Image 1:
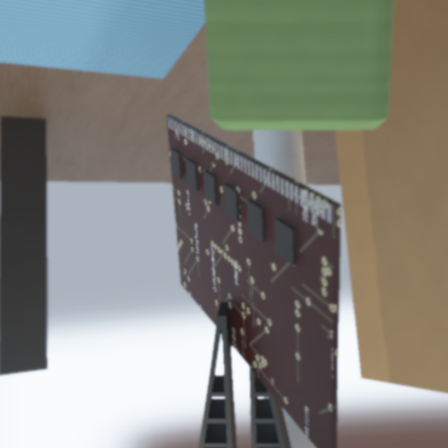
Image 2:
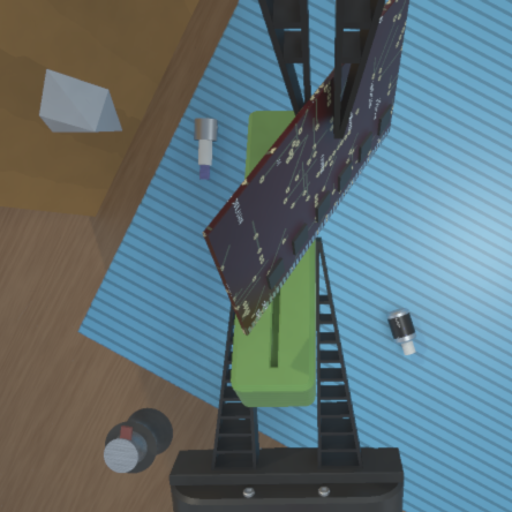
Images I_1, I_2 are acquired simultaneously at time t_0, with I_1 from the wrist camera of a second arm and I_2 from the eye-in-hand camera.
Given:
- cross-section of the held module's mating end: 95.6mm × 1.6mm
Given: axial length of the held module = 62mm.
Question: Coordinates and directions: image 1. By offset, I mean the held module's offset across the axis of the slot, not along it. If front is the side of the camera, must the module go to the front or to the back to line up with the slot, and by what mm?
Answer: To the back, 0.8 mm.
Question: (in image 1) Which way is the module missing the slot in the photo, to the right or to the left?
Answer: It's missing it to the left.
